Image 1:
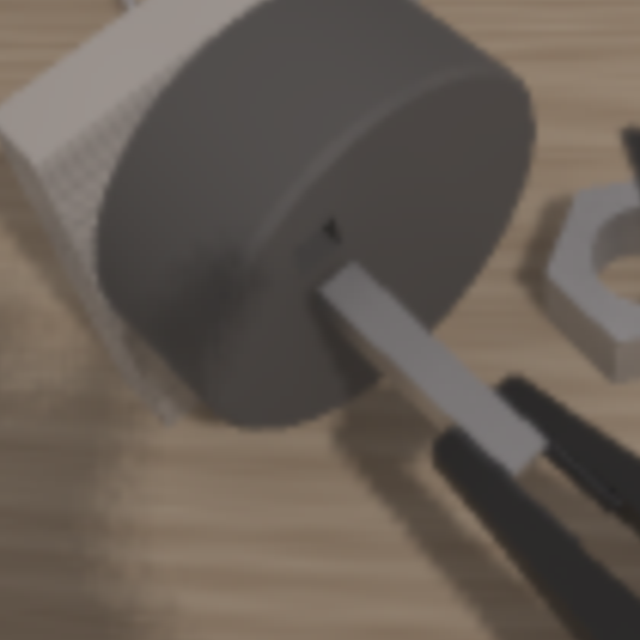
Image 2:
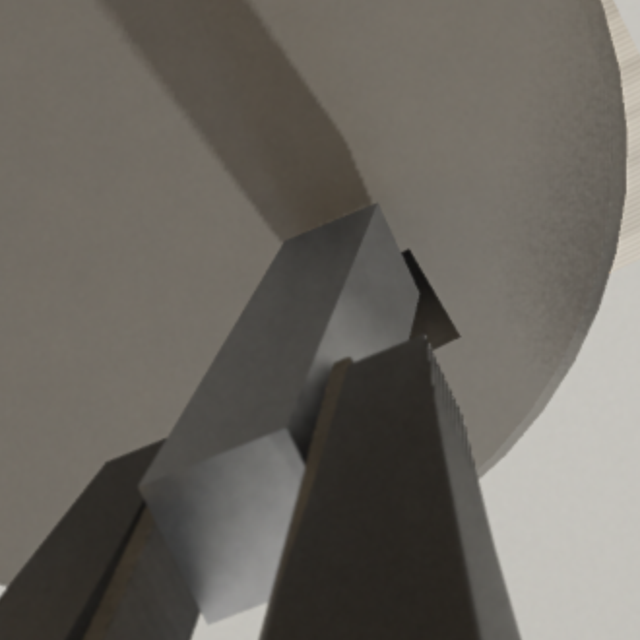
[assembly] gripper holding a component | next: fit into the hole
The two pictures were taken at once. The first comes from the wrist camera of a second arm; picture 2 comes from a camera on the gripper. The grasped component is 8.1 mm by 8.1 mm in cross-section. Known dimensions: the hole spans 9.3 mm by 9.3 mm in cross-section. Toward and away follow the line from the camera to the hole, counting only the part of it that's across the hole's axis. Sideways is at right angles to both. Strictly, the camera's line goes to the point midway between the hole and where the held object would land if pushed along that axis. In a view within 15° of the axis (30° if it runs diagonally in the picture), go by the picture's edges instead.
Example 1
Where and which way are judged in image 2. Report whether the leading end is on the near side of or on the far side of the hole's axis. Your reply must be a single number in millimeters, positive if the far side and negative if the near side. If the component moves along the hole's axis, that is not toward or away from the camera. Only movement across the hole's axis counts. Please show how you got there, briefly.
Image 2: leading end at [352, 267], hole at [386, 317]
Image 1: leading end at [334, 285], hole at [317, 248]
Let g be the gap along the axis, d the offset away from image 2's camera, and s the offset to the right in image 2
s ≈ -3.0 mm
In image 2 it looks -3.9 mm out along the axis: 0.46 g + 0.89 d + 0.02 s = -3.9
In image 1 it looks 6.4 mm out along the axis: 0.89 g - 0.3 d - 0.35 s = 6.4
Solving: g = 3.9 mm, d = -6.3 mm
=> -6.3
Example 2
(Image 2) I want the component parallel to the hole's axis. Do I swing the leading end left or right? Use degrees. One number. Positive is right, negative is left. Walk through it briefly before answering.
Leading end at [352, 267]
30 mm back along its center line: [292, 414]
If it were straight, that would be at [335, 480]
The difference has a component of 45.6 px left
At about 16.79 px/mm, that's 45.6 / 16.79 = 2.7 mm
Its tail end leans asin(2.7 / 30) = 5° that way, so its leading end points right
=> -5
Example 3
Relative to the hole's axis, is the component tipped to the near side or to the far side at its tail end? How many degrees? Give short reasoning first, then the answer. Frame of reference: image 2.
If it were straight, the component would be seen about 25° from end-on
It's seen about 18° from end-on
Its tail end leans 25 - 18 = 7° to the near side, so its leading end points to the far side
=> 7° to the near side
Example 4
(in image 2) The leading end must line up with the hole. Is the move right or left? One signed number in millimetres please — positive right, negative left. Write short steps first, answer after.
Leading end at [352, 267], hole at [386, 317]
Gap along the axis ≈ 3.9 mm
Pushed straight in, it lands at [353, 247]
Its miss has a component of 36.1 px left
Scale that way ≈ 12.14 px/mm
Offset = 36.1 / 12.14 = 3.0 mm
=> 3.0
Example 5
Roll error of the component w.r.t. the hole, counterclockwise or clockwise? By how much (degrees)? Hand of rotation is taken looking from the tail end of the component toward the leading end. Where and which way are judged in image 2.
4° clockwise
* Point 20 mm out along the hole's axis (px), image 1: [401, 321]
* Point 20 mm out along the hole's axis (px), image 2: [382, 447]
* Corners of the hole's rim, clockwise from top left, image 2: [310, 296], [409, 248], [461, 337], [364, 383]
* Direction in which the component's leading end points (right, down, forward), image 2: [0.04, -0.19, 0.98]
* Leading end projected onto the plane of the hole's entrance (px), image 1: [319, 272]
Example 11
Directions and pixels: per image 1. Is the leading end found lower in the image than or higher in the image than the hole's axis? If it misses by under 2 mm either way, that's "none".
Lower
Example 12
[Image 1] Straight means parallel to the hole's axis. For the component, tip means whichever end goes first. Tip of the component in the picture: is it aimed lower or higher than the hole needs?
higher
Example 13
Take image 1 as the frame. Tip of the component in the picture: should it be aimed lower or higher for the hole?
lower
